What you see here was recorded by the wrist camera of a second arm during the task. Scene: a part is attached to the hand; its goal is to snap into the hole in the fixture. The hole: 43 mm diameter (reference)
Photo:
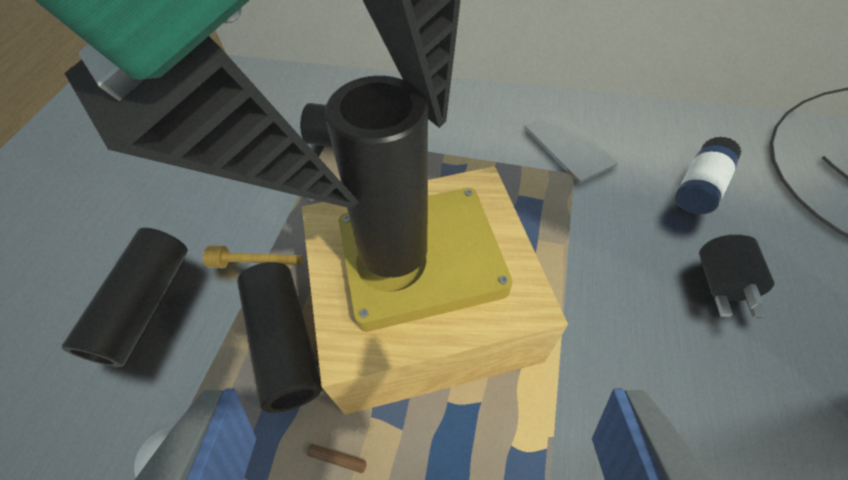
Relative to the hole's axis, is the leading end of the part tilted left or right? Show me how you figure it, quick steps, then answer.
Leading end at [392, 247]
50 mm back along its center line: [385, 188]
If it were straight, that would be at [382, 189]
The difference has a component of 3.3 px right
At about 2.14 px/mm, that's 3.3 / 2.14 = 1.5 mm
Its top leans asin(1.5 / 50) = 2° that way, so its leading end points left
=> Left
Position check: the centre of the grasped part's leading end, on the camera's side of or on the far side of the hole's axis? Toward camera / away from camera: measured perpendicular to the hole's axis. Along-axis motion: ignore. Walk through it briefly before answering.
Leading end at [392, 247], hole at [391, 260]
Gap along the axis ≈ 20.6 mm
Pushed straight in, it lands at [396, 265]
Its miss has a component of 6.4 px towards the camera
Scale that way ≈ 1.41 px/mm
Offset = 6.4 / 1.41 = 4.5 mm
=> Camera's side
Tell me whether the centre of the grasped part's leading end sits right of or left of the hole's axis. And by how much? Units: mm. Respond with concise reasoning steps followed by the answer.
Leading end at [392, 247], hole at [391, 260]
Gap along the axis ≈ 20.6 mm
Pushed straight in, it lands at [396, 265]
Its miss has a component of 3.7 px right
Scale that way ≈ 1.65 px/mm
Offset = 3.7 / 1.65 = 2.2 mm
=> Right, 2.2 mm
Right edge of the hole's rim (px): [425, 253]
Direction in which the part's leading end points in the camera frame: [0.01, 0.57, 0.82]
